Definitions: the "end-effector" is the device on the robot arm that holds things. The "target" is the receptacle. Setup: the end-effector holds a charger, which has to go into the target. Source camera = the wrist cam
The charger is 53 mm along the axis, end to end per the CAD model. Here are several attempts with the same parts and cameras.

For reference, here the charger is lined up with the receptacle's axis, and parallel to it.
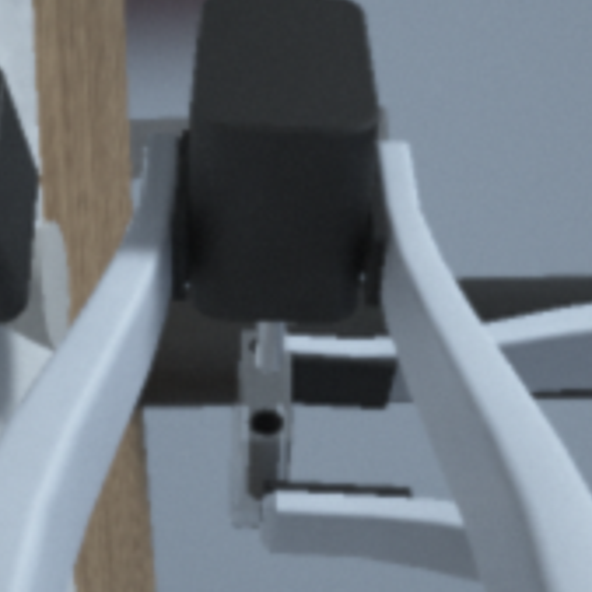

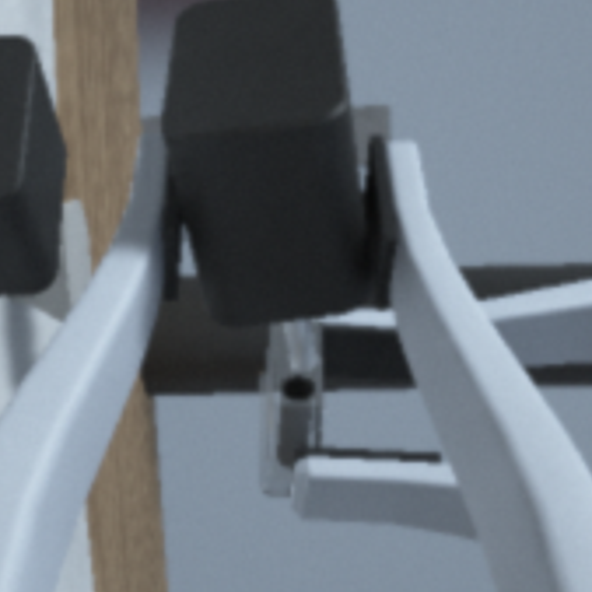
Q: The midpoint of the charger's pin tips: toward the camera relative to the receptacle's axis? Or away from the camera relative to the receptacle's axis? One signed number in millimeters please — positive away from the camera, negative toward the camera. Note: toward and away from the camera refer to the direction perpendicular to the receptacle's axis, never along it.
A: -5.6
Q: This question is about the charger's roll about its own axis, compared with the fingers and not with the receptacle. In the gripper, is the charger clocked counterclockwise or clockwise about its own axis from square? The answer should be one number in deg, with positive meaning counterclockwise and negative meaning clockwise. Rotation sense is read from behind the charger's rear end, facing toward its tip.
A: 0
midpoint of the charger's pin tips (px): (302, 324)
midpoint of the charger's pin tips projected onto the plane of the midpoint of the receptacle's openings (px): (298, 372)

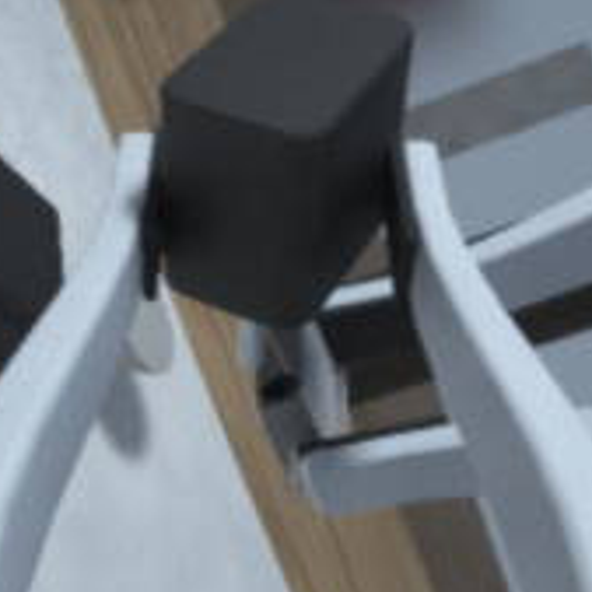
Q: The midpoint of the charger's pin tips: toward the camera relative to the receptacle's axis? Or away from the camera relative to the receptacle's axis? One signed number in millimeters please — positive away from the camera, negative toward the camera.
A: -1.1
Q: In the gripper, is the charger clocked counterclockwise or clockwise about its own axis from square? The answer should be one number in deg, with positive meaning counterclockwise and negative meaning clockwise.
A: -27
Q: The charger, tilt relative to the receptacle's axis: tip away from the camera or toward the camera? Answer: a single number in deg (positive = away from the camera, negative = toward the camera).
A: 7
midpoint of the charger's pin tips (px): (277, 326)
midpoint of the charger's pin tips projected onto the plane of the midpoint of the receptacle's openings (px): (287, 348)

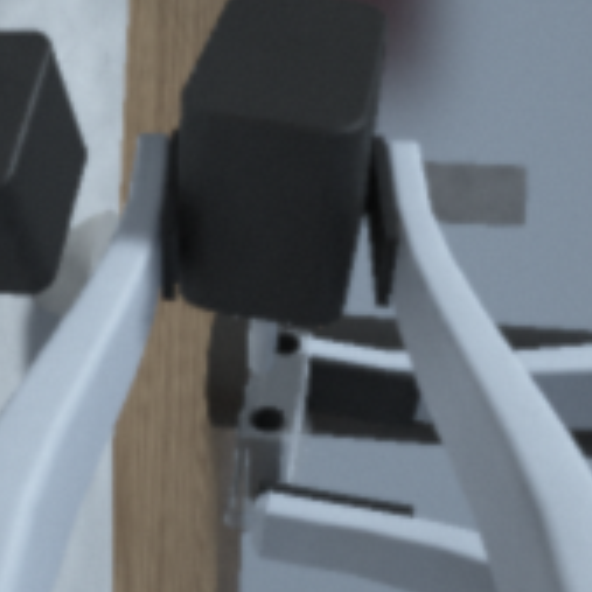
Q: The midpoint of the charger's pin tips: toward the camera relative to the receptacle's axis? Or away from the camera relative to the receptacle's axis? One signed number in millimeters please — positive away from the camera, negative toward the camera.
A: 4.9
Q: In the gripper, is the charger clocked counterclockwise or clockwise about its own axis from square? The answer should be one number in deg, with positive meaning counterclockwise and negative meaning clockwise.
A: -11
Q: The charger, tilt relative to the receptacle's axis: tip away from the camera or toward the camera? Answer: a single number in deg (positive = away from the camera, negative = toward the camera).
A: 1
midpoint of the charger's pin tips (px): (271, 327)
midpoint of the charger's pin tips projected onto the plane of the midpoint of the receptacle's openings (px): (269, 359)

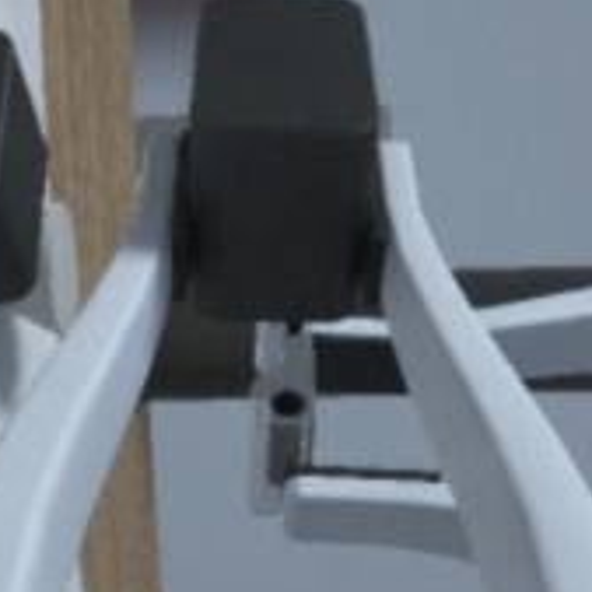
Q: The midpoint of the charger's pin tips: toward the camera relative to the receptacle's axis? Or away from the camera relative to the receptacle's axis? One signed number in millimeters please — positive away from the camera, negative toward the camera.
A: 4.4
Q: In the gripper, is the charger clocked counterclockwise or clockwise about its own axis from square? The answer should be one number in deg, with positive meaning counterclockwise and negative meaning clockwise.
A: 0
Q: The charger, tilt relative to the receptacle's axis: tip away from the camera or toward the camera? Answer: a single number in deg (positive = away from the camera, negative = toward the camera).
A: 0
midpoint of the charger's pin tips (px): (268, 325)
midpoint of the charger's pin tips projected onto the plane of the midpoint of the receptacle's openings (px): (267, 343)

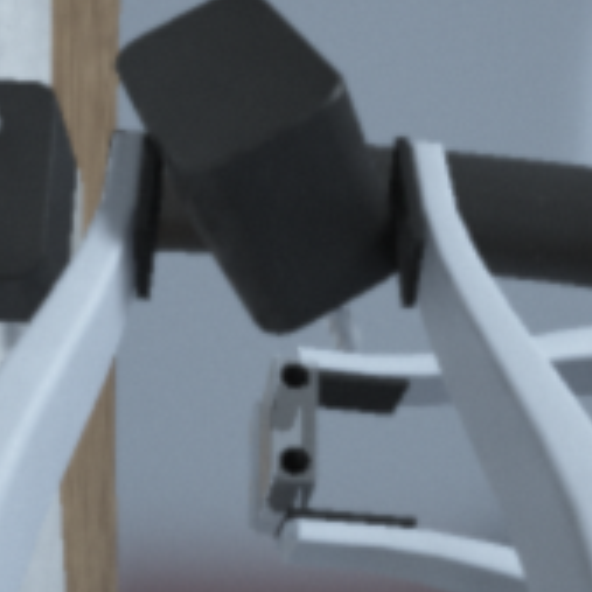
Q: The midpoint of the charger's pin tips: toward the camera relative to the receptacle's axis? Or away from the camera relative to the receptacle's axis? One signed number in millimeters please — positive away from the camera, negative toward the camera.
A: 2.1
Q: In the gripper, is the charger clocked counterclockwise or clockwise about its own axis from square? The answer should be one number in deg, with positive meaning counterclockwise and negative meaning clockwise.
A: 24
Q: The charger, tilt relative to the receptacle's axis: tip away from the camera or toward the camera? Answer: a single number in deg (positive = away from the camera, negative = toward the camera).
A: -1
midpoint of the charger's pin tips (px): (325, 311)
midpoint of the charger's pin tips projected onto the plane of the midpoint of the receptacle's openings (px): (295, 407)
